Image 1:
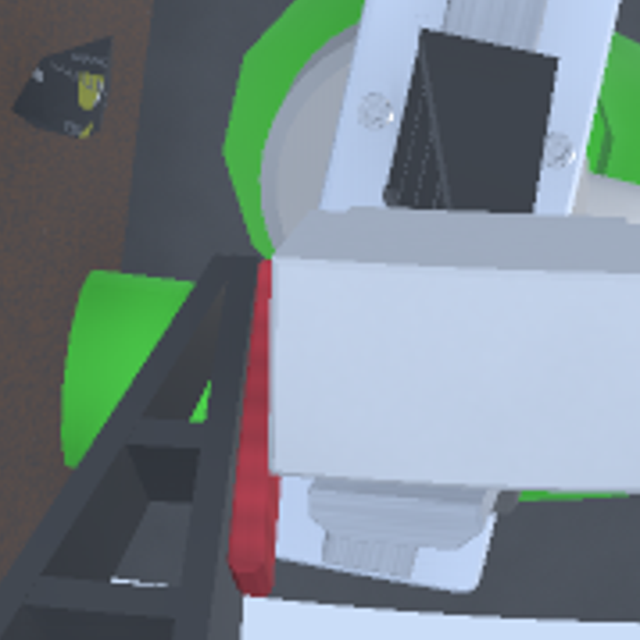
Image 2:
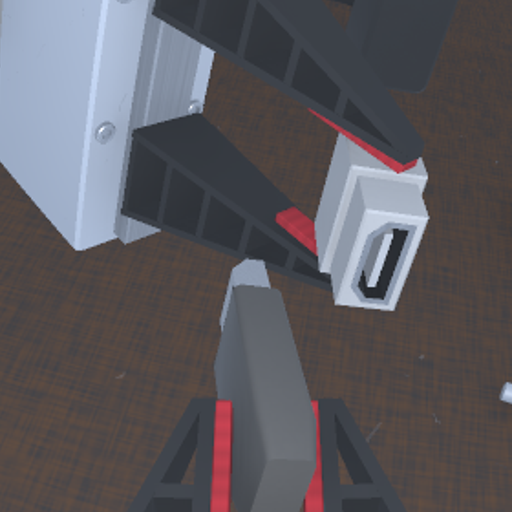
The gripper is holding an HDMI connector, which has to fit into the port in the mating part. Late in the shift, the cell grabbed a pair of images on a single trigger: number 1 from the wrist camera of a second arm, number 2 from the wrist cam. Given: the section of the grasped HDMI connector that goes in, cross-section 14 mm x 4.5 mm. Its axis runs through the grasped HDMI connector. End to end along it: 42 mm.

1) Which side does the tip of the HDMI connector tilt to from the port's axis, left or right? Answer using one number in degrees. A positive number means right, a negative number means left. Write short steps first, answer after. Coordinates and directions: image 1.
Tip at (393, 522)
10 mm back along its center line: (422, 470)
If it were straight, that would be at (404, 478)
The difference has a component of 15.6 px right
At about 11.79 px/mm, that's 15.6 / 11.79 = 1.3 mm
Its rear end leans asin(1.3 / 10) = 7° that way, so its tip points left
So: -7

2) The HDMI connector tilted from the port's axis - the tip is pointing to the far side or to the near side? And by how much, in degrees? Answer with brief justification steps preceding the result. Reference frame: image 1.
Tip at (393, 522)
10 mm back along its center line: (422, 470)
If it were straight, that would be at (404, 478)
The difference has a component of 11.9 px to the near side
At about 10.52 px/mm, that's 11.9 / 10.52 = 1.1 mm
Its rear end leans asin(1.1 / 10) = 6° that way, so its tip points to the far side
So: 6 degrees to the far side

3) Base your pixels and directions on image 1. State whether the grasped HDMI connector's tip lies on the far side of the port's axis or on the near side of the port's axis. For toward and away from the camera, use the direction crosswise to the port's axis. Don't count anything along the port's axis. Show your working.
Image 1: tip at (393, 522), port at (485, 280)
Image 2: tip at (239, 296), port at (380, 264)
Let g be the gap along the axis, d the offset away from image 1's camera, and s the offset to the right in image 1
s ≈ -3.0 mm
In image 1 it looks -20.7 mm out along the axis: 0.24 g - 0.97 d - 0.06 s = -20.7
In image 2 it looks 0.2 mm out along the axis: 0.65 g - 0.22 d - 0.73 s = 0.2
Solving: g = 4.6 mm, d = 22.7 mm
So: far side

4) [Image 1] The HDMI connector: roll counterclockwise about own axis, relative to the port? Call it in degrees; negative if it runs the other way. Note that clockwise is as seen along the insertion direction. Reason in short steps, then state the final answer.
Across its tip, its midline runs from (308, 514) to (481, 529)
Matched to the port, that would run from (308, 510) to (481, 532)
So it's rolled about 3° clockwise
So: -3
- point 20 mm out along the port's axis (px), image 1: (493, 226)
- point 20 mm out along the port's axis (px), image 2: (399, 352)
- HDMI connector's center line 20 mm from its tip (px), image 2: (255, 377)
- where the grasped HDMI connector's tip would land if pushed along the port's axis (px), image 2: (240, 277)
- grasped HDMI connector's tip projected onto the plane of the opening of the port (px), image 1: (388, 543)

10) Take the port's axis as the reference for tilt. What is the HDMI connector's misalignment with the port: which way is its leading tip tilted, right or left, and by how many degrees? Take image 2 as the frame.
Left, 7 degrees
